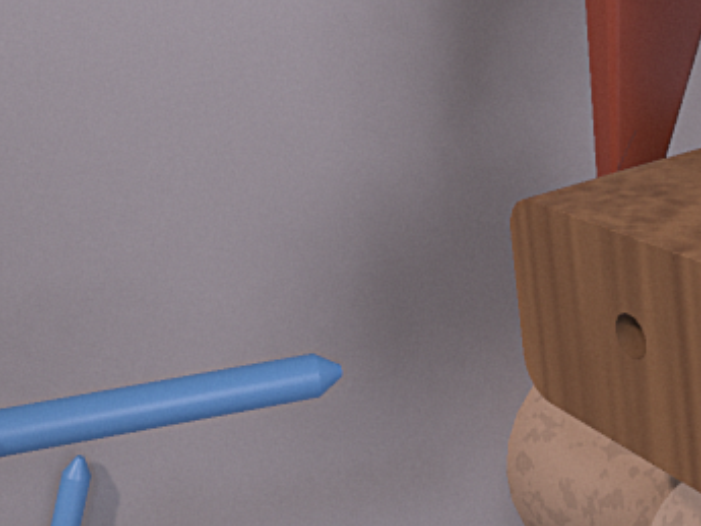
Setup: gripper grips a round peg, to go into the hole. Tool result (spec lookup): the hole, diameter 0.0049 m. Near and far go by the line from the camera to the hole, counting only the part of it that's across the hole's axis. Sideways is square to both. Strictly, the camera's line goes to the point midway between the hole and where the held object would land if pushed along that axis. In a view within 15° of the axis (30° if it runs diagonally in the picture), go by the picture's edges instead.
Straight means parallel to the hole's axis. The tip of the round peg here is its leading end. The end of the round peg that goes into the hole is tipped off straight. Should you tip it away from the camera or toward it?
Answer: away
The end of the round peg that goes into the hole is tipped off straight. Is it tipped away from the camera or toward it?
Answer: toward
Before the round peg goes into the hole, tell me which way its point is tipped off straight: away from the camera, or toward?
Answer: Toward
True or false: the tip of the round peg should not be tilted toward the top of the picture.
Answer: False
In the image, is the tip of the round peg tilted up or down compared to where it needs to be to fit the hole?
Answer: down
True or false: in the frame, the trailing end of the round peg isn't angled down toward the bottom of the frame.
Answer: True
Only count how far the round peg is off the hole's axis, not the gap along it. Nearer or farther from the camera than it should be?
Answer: farther
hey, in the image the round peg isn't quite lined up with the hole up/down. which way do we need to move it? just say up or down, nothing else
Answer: down
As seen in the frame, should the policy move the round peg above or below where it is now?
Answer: Below
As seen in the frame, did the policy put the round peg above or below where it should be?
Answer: Above
